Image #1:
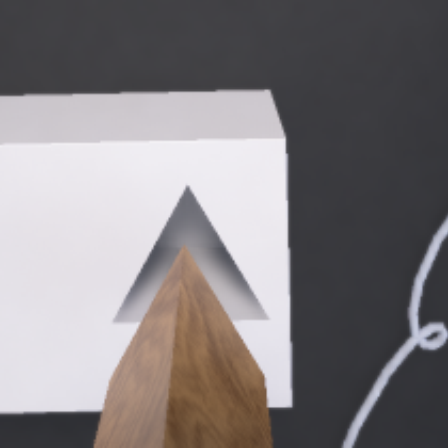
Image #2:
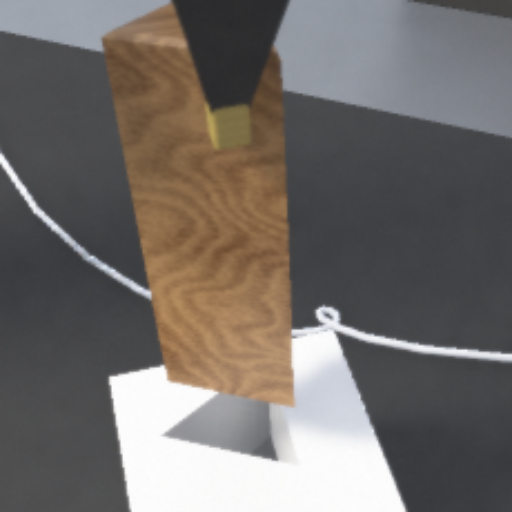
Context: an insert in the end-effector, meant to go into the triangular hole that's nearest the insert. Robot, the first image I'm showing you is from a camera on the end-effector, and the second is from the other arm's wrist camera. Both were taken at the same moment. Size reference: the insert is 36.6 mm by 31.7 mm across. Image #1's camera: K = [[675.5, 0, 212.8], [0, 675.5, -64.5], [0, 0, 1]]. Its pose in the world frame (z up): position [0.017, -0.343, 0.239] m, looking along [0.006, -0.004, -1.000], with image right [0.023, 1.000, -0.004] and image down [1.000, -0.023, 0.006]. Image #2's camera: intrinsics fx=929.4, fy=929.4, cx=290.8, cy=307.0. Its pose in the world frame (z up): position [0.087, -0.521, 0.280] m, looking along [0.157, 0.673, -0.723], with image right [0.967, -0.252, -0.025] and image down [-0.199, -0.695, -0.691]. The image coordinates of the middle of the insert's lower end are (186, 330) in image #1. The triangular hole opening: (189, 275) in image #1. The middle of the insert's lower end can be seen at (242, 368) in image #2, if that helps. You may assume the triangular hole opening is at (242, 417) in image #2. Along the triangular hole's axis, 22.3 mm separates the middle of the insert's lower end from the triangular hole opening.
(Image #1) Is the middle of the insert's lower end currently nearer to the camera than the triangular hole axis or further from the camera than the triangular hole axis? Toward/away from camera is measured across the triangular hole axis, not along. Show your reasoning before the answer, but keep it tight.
Image #1: leading end at (186, 330), triangular hole at (189, 275)
Image #2: leading end at (242, 368), triangular hole at (242, 417)
Let g be the gap along the axis, d the offset away from image #1's camera, and s the offset to the right in image #1
s ≈ 0.2 mm
In image #1 it looks 11.5 mm out along the axis: 0.46 g + 0.89 d = 11.5
In image #2 it looks 13.7 mm out along the axis: 0.6 g + 0.03 d + 0.8 s = 13.7
Solving: g = 22.5 mm, d = 1.3 mm
Answer: further
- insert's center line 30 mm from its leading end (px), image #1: (179, 421)
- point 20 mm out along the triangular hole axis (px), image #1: (186, 318)
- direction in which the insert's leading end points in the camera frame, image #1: [0.00, -0.01, 1.00]
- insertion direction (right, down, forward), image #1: [0.00, -0.01, 1.00]
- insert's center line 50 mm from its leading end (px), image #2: (229, 236)
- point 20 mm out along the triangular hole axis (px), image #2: (237, 375)
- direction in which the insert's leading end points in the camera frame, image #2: [0.03, 0.69, 0.72]
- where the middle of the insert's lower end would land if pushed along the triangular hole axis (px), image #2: (246, 416)
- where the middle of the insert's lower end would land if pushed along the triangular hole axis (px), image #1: (190, 281)
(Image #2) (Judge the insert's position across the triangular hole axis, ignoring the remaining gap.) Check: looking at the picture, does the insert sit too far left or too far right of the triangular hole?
Too far right
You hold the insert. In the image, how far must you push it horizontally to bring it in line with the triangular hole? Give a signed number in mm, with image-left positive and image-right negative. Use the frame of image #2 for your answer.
+1.5 mm
